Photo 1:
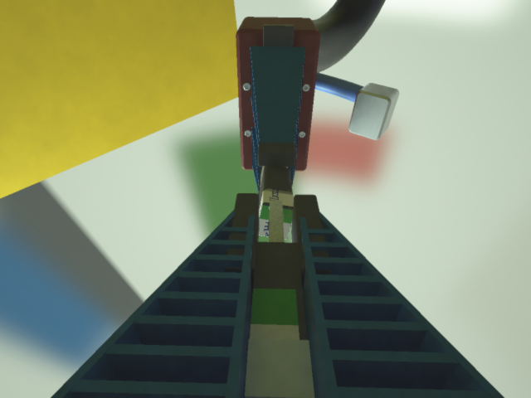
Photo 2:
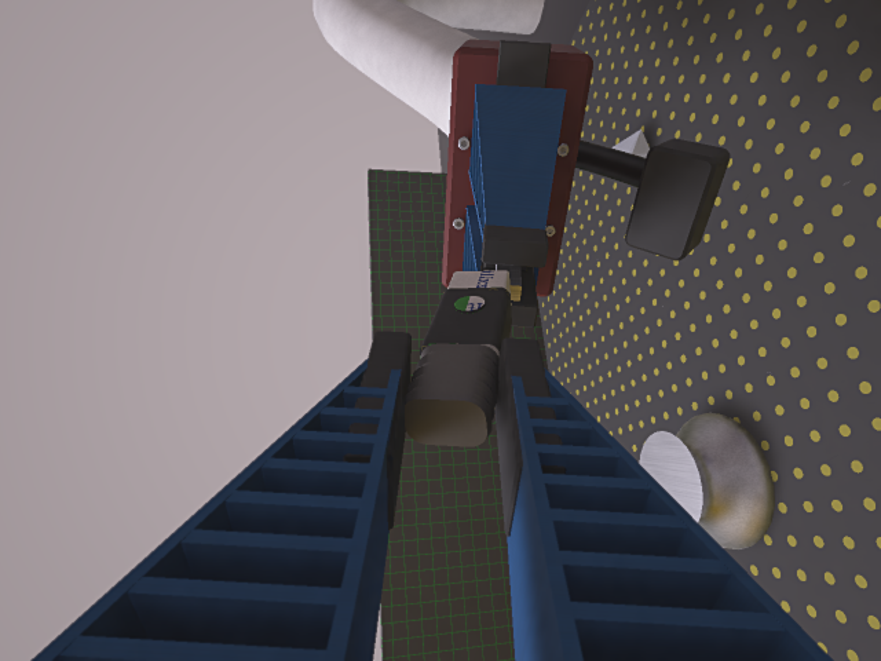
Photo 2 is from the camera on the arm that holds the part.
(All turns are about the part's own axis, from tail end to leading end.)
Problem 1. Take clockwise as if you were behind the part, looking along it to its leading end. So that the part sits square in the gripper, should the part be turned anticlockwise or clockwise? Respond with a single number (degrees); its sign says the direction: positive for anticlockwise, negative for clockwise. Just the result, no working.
-10
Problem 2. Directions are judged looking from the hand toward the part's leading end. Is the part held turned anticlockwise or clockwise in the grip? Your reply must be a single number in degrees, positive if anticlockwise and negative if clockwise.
10
